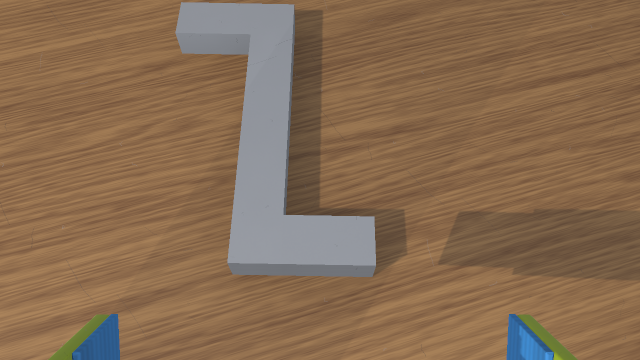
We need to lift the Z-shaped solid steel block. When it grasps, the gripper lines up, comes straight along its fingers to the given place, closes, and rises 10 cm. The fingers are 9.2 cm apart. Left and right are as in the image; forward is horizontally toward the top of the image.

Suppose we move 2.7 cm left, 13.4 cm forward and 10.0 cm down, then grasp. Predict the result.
It's held firmly, and lifts cleanly.

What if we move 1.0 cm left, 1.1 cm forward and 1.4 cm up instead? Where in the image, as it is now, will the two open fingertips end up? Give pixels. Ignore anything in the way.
[64, 295] and [472, 296]
